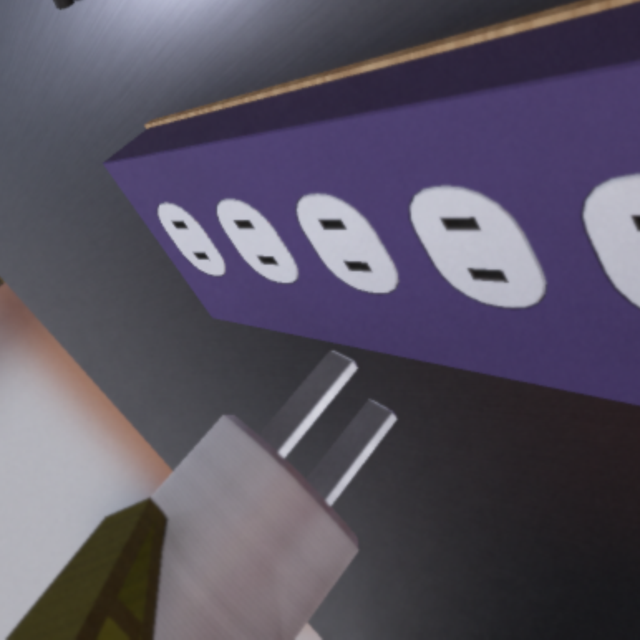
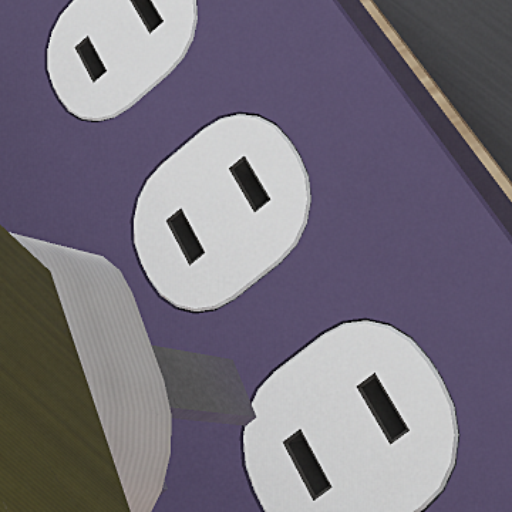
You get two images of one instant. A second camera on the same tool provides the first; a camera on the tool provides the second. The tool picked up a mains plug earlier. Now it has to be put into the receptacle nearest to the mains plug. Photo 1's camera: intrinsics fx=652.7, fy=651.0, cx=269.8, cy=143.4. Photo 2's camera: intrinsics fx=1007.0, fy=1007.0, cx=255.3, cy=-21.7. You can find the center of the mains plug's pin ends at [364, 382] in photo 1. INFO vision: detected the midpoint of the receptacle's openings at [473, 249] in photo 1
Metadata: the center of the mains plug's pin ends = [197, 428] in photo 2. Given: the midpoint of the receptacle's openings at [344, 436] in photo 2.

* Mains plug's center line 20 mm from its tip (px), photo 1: [284, 482]
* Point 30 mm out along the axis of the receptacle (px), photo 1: [393, 368]
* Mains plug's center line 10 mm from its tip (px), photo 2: [129, 422]
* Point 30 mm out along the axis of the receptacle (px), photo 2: [230, 457]
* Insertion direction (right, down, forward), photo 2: [0.46, 0.31, 0.83]
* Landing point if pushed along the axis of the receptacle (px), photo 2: [332, 411]
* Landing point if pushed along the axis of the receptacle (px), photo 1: [458, 248]
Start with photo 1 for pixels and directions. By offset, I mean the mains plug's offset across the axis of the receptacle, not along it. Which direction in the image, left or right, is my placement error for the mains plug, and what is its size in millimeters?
Left, 2 mm
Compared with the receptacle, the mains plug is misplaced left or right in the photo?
Left
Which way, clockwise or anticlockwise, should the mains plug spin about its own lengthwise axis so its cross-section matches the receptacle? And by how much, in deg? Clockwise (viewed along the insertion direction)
0°
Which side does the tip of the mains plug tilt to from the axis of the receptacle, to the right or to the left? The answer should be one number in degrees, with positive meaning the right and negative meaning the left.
4
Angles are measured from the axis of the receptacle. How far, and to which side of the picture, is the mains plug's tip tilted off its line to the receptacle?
4° to the right
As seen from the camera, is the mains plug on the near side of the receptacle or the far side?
far
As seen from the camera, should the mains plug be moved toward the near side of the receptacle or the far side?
near
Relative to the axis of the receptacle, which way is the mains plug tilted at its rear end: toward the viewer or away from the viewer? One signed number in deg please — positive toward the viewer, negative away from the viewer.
-11
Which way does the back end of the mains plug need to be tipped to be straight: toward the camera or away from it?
The back end needs to be tipped toward the camera.
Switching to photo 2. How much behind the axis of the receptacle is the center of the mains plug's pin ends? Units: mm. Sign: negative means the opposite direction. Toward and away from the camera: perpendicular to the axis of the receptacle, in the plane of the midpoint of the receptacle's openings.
1
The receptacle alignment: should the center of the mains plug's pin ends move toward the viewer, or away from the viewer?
Toward
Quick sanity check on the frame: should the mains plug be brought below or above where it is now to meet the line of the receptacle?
Below
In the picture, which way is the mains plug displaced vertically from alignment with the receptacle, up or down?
Up
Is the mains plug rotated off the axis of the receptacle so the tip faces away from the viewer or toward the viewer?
Toward
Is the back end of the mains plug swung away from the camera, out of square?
Yes
